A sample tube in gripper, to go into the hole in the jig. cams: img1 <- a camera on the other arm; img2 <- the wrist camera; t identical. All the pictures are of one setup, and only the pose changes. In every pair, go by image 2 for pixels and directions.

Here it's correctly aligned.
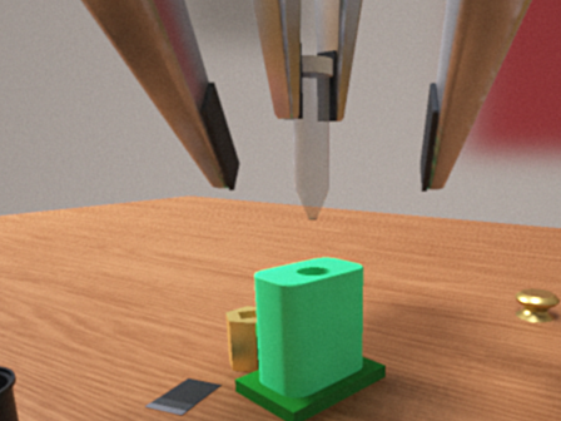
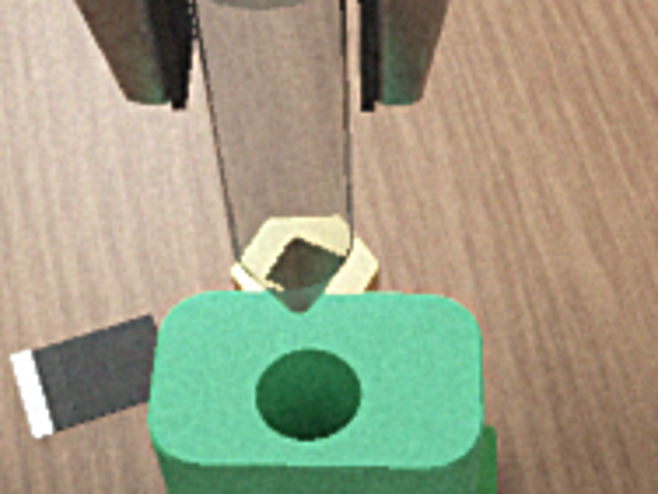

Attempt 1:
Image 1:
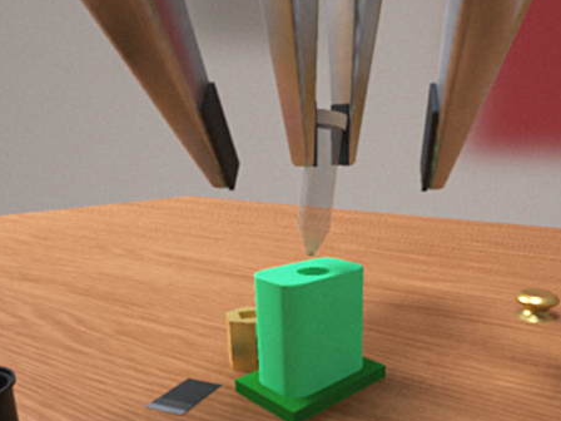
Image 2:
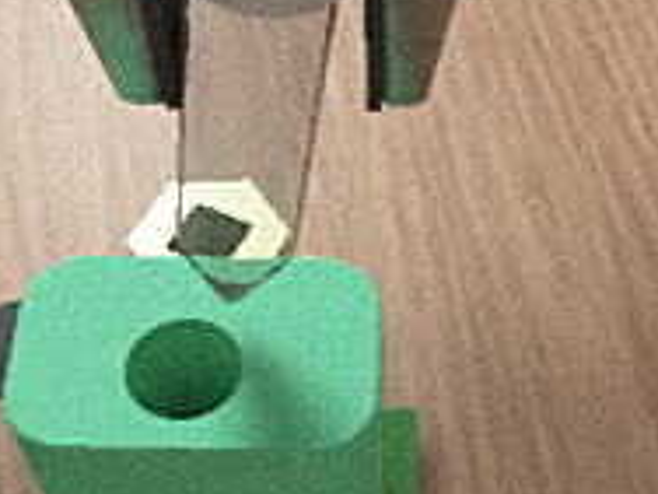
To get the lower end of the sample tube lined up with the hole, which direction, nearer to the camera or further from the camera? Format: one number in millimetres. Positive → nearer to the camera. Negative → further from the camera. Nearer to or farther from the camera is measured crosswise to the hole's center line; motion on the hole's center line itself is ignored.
8
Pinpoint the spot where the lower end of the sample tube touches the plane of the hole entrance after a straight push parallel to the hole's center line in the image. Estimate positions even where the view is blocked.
(235, 313)

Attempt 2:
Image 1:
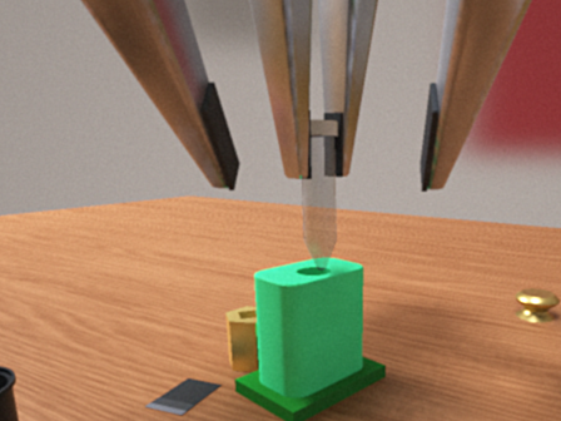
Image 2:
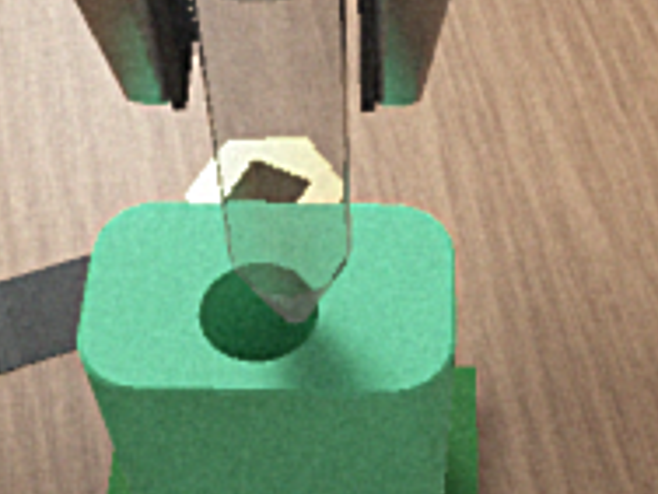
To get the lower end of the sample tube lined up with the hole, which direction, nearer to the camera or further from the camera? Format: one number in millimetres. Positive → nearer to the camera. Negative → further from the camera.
-1
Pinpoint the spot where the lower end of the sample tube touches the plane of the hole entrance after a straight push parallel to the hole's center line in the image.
(295, 312)

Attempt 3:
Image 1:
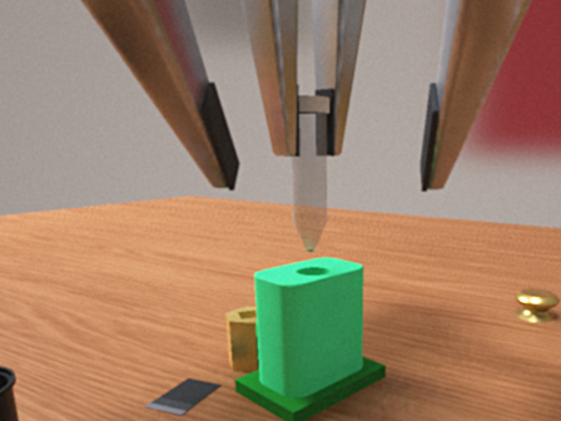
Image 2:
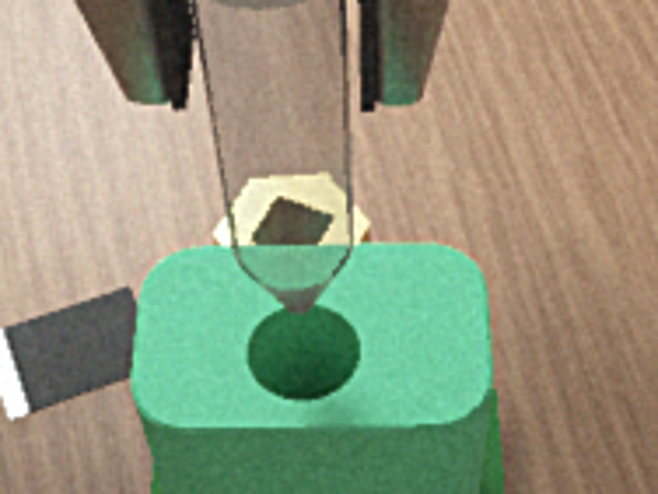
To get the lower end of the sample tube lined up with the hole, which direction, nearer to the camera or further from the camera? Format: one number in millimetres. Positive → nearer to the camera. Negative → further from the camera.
2
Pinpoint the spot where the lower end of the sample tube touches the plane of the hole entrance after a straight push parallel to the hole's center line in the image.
(303, 340)

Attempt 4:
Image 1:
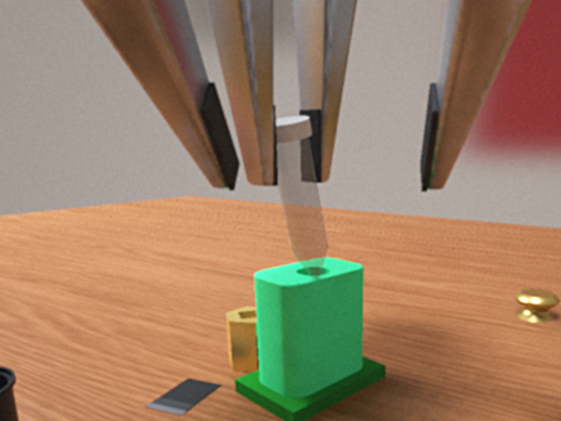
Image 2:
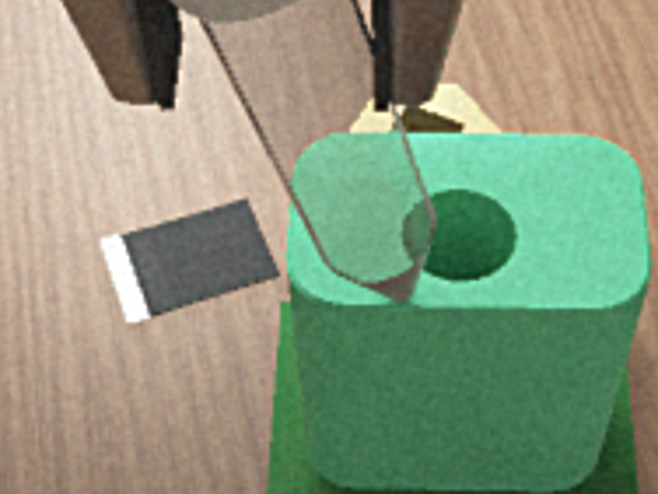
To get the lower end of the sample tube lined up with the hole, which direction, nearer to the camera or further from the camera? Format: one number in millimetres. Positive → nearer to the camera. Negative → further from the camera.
-12
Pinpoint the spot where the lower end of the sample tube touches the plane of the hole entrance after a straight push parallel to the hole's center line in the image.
(401, 293)

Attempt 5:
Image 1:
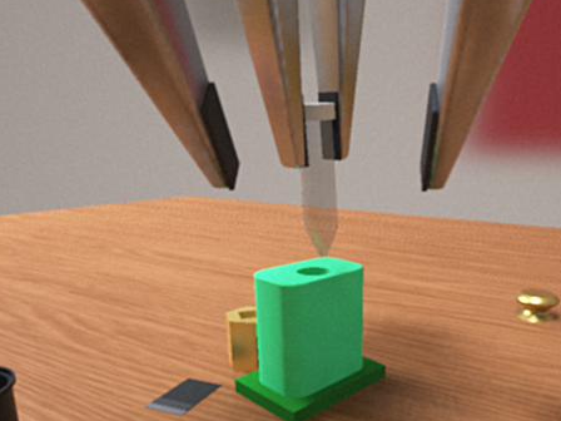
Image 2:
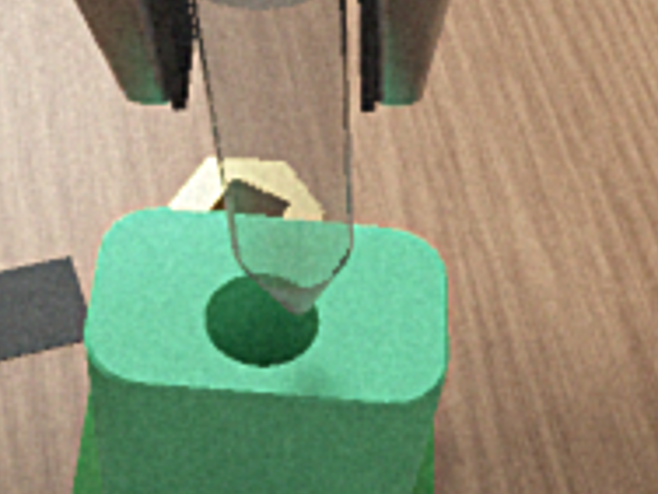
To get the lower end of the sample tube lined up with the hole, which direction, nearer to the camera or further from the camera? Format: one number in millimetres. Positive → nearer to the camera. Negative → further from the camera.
-2
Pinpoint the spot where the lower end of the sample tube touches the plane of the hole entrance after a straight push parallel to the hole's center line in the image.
(295, 332)
